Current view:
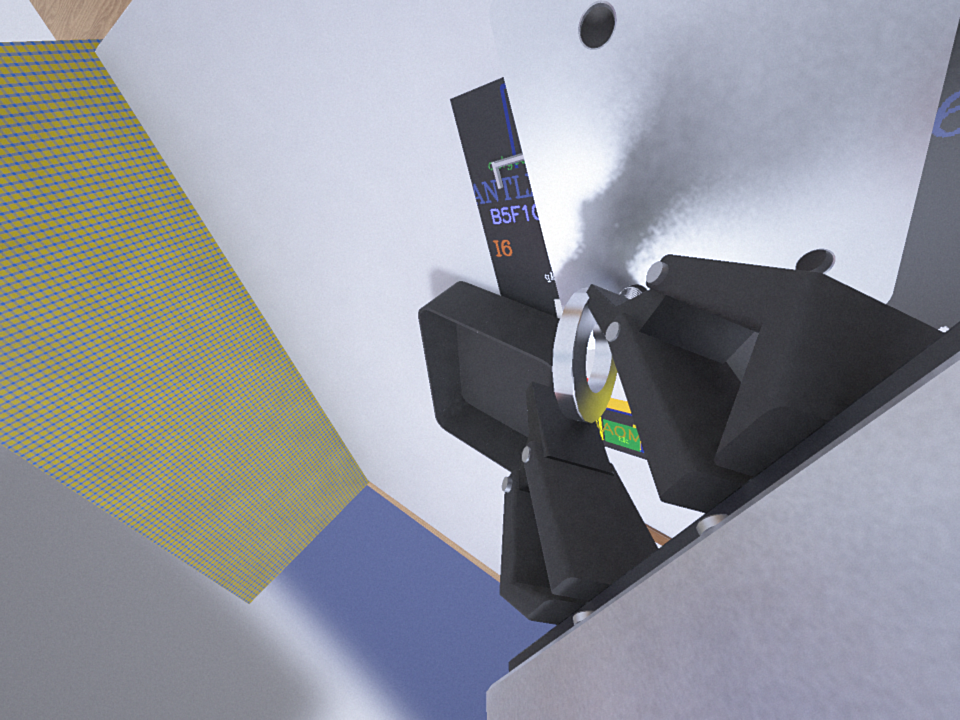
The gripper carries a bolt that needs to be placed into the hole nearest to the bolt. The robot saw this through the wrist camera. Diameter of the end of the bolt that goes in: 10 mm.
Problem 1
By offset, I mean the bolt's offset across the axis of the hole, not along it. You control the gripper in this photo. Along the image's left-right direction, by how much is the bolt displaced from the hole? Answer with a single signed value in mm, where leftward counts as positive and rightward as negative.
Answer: +1.4 mm

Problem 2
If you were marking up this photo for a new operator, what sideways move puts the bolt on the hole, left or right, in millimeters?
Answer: Right, 1.4 mm

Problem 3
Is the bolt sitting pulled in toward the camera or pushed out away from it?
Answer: Pulled in toward the camera, 1.1 mm.

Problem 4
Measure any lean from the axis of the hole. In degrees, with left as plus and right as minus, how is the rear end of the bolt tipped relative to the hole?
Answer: +17°

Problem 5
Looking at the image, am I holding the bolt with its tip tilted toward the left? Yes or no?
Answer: No

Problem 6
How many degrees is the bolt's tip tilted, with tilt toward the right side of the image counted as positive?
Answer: 17°
